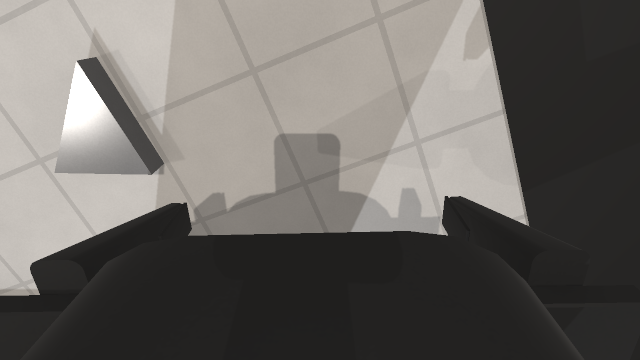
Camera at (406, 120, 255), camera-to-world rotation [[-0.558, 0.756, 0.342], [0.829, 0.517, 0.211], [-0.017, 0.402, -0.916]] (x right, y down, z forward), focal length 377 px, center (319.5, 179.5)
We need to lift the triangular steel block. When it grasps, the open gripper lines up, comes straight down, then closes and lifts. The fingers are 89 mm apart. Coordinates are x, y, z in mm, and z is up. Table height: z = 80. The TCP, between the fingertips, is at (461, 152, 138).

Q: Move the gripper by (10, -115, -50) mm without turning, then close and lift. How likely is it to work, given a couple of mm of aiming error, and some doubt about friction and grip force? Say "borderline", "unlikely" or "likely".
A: unlikely

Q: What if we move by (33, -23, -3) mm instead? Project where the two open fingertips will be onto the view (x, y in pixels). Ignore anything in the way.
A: (98, 243) and (333, 238)

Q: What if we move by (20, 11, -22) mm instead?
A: (209, 238) and (416, 234)
